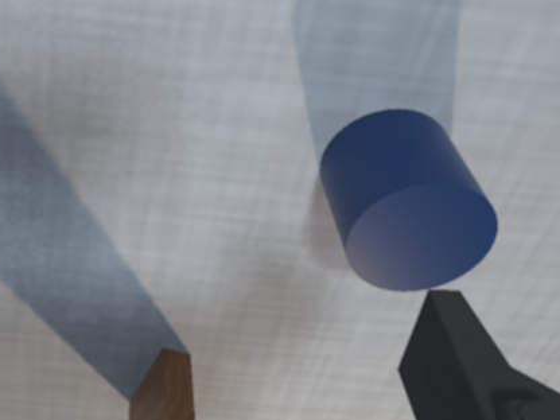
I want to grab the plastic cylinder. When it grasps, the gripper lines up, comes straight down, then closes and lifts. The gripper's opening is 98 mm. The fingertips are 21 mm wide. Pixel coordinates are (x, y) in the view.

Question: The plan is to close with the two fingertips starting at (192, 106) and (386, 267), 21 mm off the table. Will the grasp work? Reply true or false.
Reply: false
